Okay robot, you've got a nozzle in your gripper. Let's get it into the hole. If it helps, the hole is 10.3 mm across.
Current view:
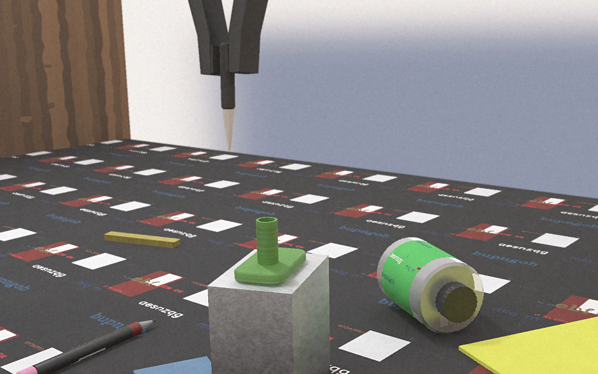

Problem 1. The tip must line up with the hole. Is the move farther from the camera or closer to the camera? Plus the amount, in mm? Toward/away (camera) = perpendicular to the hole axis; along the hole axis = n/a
Can't tell exactly from this view: probably between 14 mm farther and 24 mm farther. A closer look or another angle would help.
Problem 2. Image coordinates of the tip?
(229, 150)
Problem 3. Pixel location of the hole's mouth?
(266, 219)
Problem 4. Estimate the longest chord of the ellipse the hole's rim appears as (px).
17 px
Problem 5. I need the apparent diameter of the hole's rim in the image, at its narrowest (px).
4 px
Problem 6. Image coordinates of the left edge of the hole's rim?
(258, 220)
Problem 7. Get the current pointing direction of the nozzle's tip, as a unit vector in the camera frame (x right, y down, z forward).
[0.00, 0.98, 0.22]
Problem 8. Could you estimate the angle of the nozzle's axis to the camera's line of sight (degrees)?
80°
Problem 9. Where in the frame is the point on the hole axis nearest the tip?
(264, 143)
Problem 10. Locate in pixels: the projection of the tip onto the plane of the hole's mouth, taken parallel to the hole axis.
(232, 230)
